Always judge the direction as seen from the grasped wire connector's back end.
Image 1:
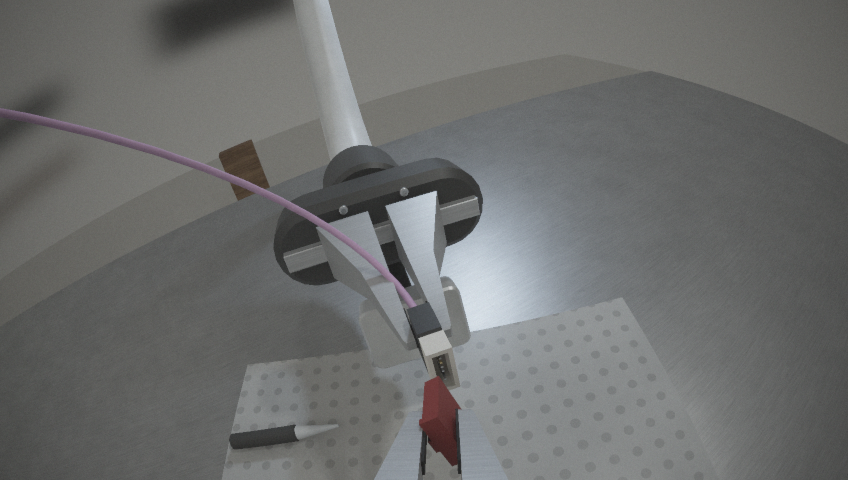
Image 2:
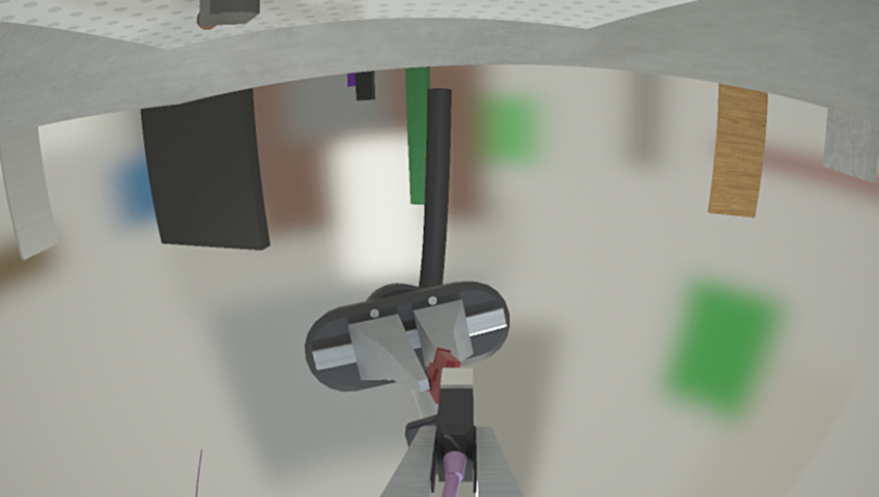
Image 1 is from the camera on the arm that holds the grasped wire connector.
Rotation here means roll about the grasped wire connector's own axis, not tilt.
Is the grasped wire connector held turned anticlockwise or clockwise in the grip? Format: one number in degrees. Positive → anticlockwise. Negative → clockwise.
27
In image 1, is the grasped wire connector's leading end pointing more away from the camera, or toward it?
away
